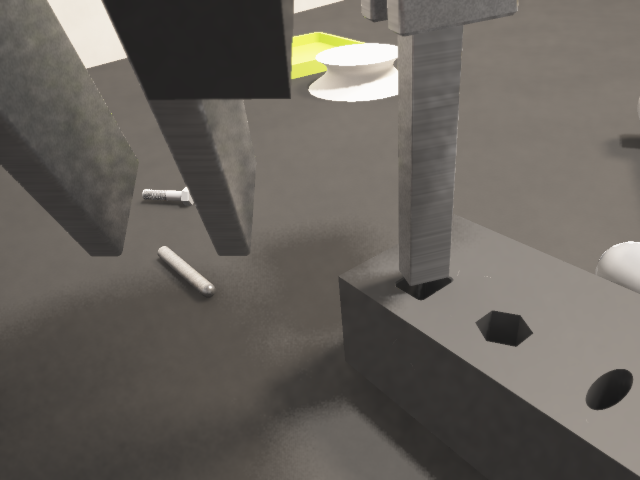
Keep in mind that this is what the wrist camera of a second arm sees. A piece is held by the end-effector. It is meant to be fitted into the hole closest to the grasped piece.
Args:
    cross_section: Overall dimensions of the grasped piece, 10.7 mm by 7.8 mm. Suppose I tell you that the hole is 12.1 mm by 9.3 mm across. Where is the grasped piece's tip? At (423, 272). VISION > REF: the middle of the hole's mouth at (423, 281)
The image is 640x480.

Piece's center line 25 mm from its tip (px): (425, 184)
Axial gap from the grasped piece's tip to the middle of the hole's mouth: 2.1 mm
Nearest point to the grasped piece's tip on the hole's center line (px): (424, 275)
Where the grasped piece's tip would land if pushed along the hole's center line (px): (423, 279)
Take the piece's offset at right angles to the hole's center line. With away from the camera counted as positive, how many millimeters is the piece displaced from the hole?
0.9 mm
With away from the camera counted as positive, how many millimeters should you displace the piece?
-0.9 mm
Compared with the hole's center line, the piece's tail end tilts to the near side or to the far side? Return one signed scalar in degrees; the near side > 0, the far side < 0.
0
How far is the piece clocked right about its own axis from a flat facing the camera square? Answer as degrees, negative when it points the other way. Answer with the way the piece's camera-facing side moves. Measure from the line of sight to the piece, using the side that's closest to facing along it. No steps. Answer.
25
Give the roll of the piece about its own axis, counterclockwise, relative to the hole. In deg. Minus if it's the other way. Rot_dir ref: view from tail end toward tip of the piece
-23
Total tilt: 0°
